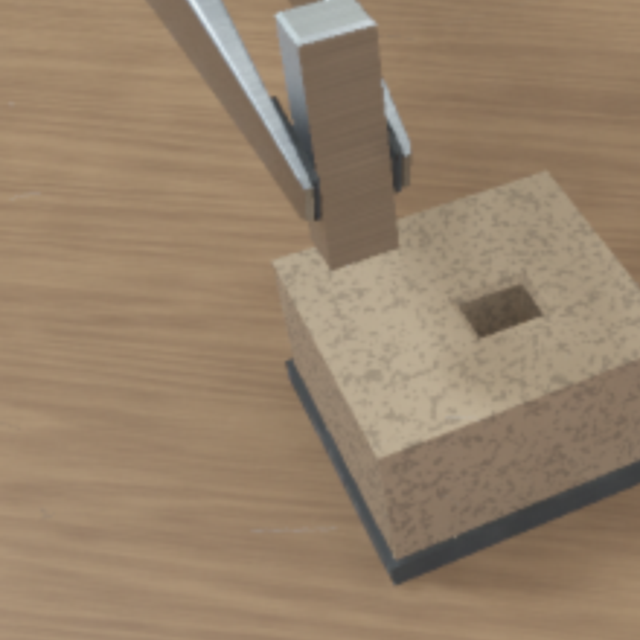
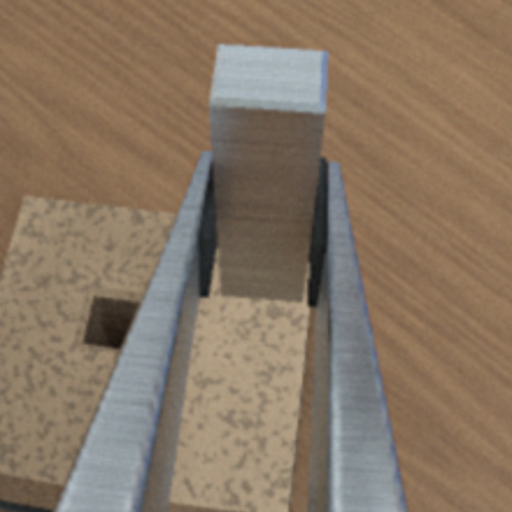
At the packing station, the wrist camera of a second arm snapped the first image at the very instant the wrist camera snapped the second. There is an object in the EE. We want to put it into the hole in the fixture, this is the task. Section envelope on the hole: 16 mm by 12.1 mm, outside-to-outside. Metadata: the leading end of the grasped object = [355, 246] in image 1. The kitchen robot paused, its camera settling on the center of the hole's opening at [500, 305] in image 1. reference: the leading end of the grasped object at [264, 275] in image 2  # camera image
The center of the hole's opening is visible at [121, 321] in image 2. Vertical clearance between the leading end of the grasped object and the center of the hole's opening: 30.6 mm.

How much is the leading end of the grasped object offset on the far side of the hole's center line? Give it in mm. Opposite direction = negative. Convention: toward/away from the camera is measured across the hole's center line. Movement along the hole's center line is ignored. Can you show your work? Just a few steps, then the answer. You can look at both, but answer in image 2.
Image 2: leading end at [264, 275], hole at [121, 321]
Image 1: leading end at [355, 246], hole at [500, 305]
Let g be the gap along the axis, d the offset away from image 2's camera, and s the offset to the right in image 2
s ≈ 29.8 mm
In image 2 it looks 1.0 mm out along the axis: 0.43 g + 0.89 d - 0.17 s = 1.0
In image 1 it looks 14.2 mm out along the axis: 0.72 g - 0.56 d - 0.41 s = 14.2
Solving: g = 30.5 mm, d = -7.9 mm
Final answer: -7.9
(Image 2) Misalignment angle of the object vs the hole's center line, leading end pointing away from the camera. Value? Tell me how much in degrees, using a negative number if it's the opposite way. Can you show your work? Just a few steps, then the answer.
If it were straight, the object would be seen about 28° from end-on
It's seen about 28° from end-on
Its upper end leans 28 - 28 = 0°
Final answer: 0
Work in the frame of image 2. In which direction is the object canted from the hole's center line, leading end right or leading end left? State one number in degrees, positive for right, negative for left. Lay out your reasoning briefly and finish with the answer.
Leading end at [264, 275]
50 mm back along its center line: [269, 98]
If it were straight, that would be at [277, 103]
The difference has a component of 7.3 px left
At about 7.34 px/mm, that's 7.3 / 7.34 = 1.0 mm
Its upper end leans asin(1.0 / 50) = 1° that way, so its leading end points right
Final answer: 1
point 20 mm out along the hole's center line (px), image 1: [495, 238]
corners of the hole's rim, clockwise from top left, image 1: [457, 300], [521, 277], [544, 310], [479, 333]
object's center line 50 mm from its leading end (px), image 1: [328, 39]
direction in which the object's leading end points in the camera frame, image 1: [-0.03, 0.71, 0.70]
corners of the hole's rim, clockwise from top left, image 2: [92, 292], [161, 301], [152, 351], [81, 341]
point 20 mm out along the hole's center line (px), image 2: [109, 280]
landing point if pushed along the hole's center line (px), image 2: [259, 339]
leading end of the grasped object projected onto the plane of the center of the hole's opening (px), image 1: [372, 350]
